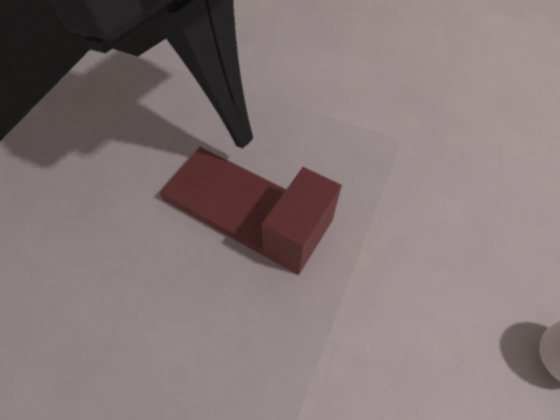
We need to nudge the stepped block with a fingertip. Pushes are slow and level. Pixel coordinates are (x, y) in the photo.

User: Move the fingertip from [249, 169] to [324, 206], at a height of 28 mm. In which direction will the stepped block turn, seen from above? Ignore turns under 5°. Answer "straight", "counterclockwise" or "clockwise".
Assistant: clockwise
